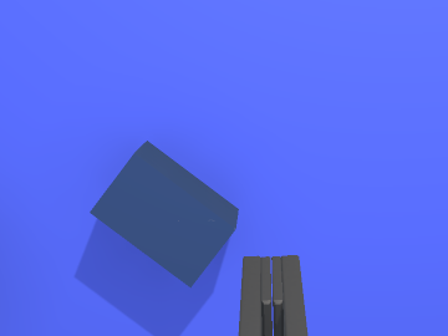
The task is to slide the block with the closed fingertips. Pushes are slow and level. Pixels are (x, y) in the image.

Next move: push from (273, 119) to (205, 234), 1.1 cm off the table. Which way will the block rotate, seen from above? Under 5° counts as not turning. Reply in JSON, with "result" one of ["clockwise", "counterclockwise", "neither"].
{"result": "clockwise"}
